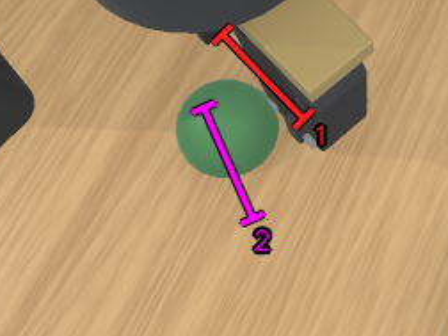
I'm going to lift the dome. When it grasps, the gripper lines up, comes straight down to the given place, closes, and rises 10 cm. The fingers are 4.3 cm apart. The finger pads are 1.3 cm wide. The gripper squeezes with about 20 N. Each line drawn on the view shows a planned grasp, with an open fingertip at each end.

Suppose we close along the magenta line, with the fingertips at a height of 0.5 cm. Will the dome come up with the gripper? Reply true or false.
false
